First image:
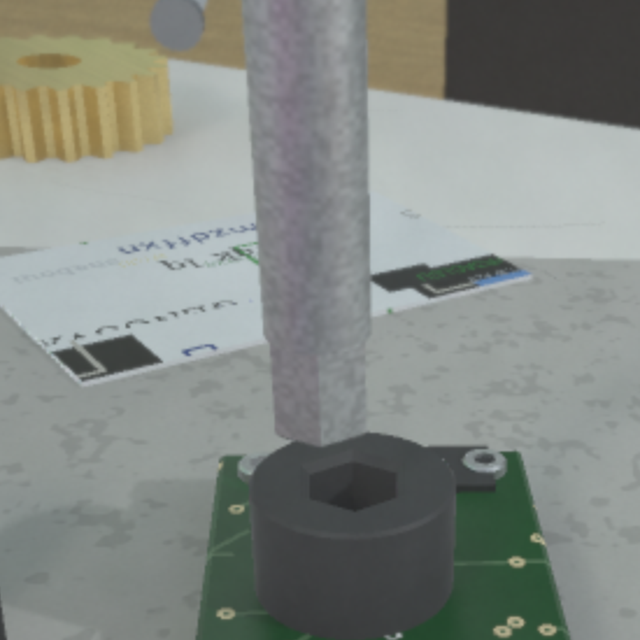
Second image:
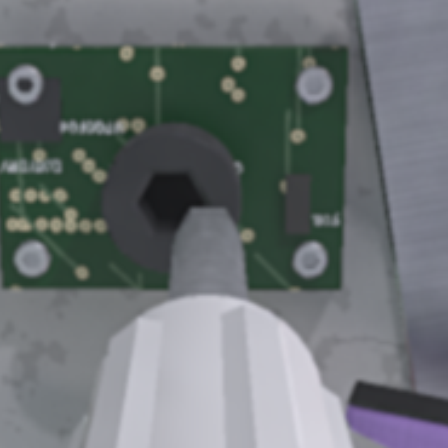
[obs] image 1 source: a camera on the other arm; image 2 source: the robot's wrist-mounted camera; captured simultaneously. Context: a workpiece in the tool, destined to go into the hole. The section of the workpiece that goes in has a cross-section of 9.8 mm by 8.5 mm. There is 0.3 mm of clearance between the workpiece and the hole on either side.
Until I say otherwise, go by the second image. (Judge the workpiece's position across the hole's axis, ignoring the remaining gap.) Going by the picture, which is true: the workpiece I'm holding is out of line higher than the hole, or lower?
lower

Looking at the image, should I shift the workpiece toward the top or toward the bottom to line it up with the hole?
Shift it toward the top of the image.

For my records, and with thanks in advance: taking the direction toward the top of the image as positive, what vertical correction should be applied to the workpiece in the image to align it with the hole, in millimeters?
+3 mm

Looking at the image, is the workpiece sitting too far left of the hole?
No

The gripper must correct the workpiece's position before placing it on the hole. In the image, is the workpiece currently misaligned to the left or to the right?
To the right

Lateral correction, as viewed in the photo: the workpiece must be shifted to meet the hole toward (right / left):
Left
